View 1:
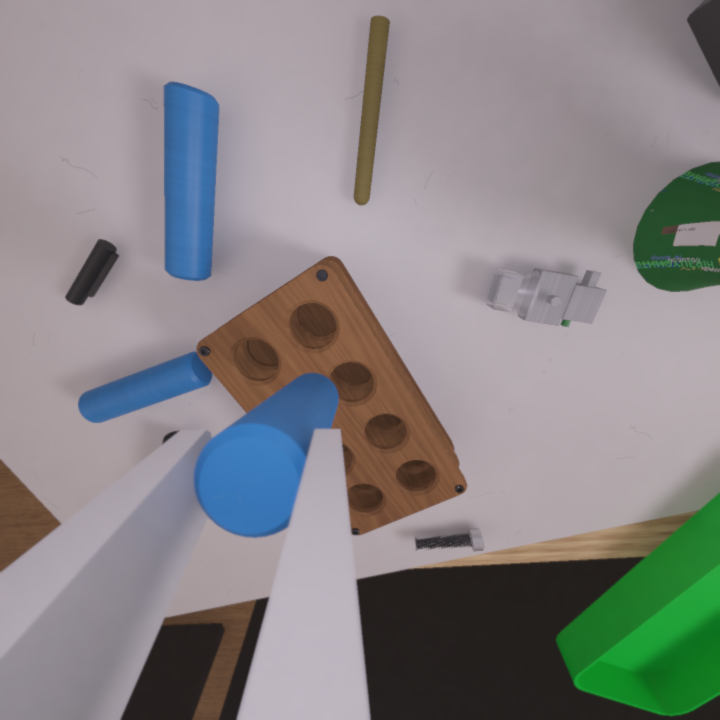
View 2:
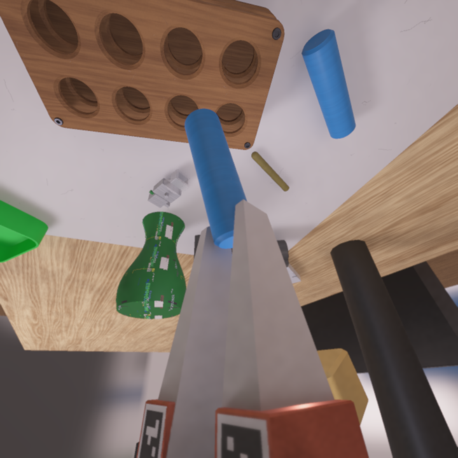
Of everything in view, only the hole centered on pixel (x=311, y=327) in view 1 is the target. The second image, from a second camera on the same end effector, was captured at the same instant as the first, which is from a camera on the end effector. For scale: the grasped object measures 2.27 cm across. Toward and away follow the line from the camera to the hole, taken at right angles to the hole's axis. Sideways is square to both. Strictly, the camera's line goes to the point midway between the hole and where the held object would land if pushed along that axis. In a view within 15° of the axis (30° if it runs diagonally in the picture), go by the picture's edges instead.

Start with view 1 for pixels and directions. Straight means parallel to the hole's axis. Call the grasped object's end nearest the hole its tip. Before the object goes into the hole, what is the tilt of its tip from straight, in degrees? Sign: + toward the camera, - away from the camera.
-17°
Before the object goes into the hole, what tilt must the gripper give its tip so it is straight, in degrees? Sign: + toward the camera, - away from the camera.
+17°
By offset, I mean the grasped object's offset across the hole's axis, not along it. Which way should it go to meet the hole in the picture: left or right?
Left
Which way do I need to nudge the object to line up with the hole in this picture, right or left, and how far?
Left, 14 mm
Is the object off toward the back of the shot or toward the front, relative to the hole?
Toward the back
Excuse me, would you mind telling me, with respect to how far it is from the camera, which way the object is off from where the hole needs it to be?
Too far from the camera
